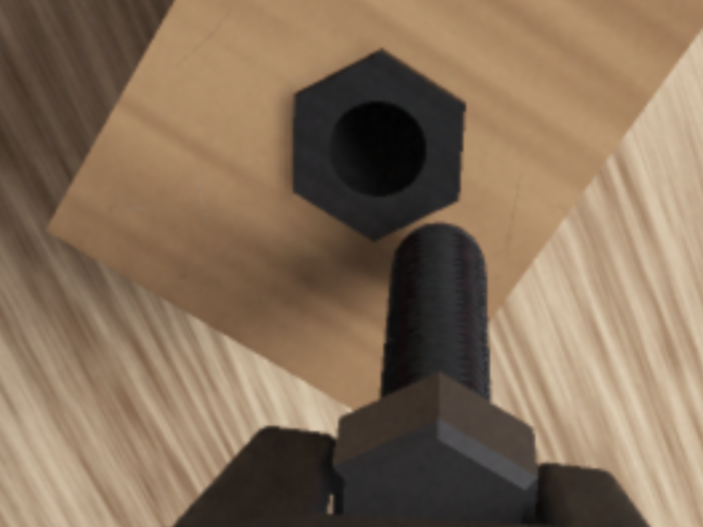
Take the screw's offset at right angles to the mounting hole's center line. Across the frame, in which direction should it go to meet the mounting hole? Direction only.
left
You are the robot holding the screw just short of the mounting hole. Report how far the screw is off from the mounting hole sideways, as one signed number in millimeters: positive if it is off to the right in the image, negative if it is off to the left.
+6.0 mm
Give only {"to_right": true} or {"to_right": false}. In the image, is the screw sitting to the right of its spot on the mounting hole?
{"to_right": true}
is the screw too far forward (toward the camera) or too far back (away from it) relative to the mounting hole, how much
too far back, 8.2 mm
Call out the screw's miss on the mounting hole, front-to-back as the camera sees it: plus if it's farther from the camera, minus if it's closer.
+8.2 mm
